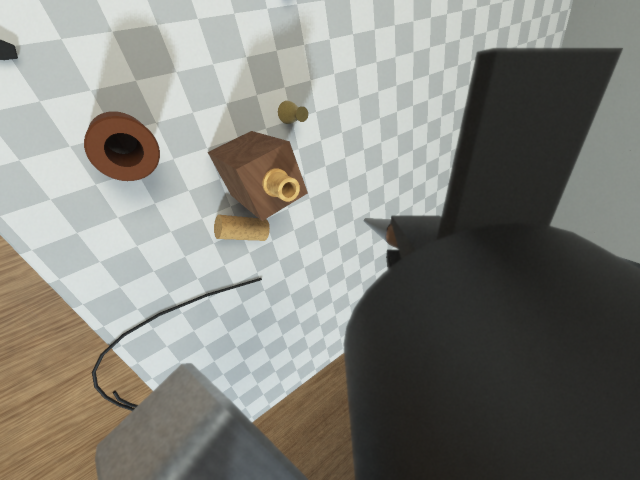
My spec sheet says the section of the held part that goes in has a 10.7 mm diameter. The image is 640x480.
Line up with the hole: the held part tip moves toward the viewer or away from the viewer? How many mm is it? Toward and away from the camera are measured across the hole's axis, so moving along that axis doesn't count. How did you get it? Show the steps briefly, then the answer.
Tip at (365, 220), hole at (289, 189)
Gap along the axis ≈ 80.1 mm
Pushed straight in, it lands at (284, 179)
Its miss has a component of 8.7 px toward the viewer
Scale that way ≈ 1.29 px/mm
Offset = 8.7 / 1.29 = 6.7 mm
=> 6.7 mm away

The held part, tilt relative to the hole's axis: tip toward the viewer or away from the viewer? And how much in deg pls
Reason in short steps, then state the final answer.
Tip at (365, 220)
10 mm back along its center line: (380, 226)
If it were straight, that would be at (380, 227)
The difference has a component of 0.6 px toward the viewer
At about 1.46 px/mm, that's 0.6 / 1.46 = 0.4 mm
Its rear end leans asin(0.4 / 10) = 2° that way, so its tip points away from the viewer
=> 2° away

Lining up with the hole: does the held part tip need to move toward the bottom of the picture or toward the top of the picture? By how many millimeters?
4.5 mm down
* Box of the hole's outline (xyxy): [281, 181, 296, 197]
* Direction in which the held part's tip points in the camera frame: [-0.55, -0.33, 0.77]
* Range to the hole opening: 19.9 cm
